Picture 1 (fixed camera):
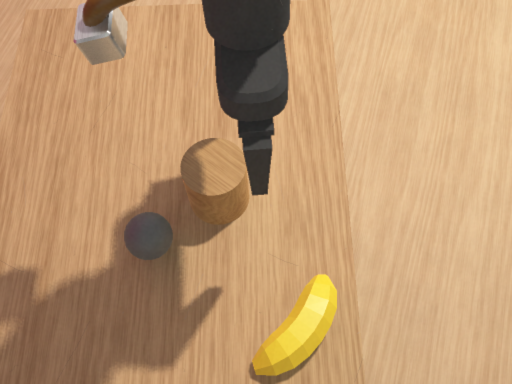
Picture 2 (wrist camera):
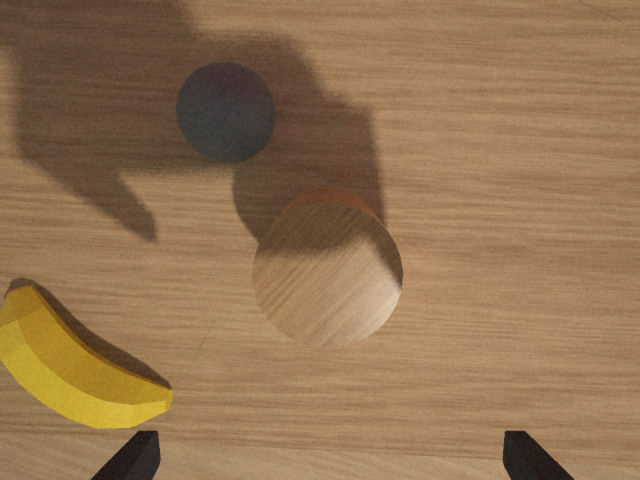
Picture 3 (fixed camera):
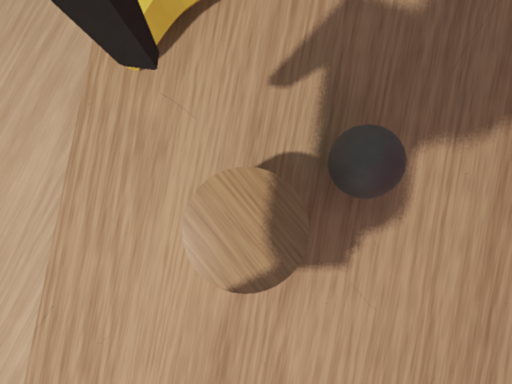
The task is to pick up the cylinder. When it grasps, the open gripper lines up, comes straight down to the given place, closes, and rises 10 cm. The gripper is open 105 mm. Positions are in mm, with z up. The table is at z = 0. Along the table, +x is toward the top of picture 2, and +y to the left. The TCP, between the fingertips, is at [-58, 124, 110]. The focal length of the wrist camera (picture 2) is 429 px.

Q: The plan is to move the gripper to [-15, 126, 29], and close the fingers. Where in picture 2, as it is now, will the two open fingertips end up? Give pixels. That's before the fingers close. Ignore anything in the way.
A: [213, 247] and [437, 245]

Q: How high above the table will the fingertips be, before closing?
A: 29 mm

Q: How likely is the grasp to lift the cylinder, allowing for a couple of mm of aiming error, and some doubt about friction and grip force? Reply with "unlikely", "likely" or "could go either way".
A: likely
